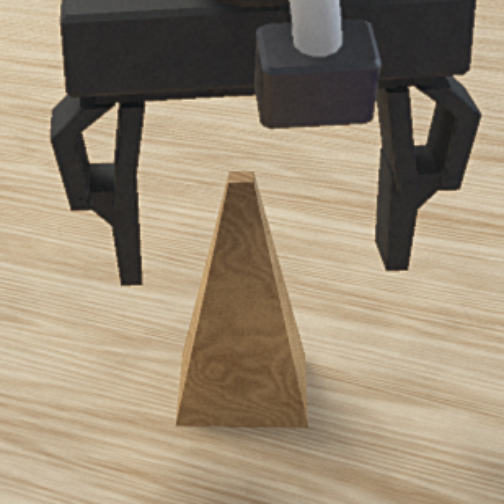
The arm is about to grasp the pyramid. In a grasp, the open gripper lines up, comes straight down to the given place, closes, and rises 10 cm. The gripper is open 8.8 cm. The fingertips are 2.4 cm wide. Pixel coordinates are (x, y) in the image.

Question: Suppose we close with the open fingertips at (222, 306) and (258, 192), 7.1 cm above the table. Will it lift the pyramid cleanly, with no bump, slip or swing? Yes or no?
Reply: Yes
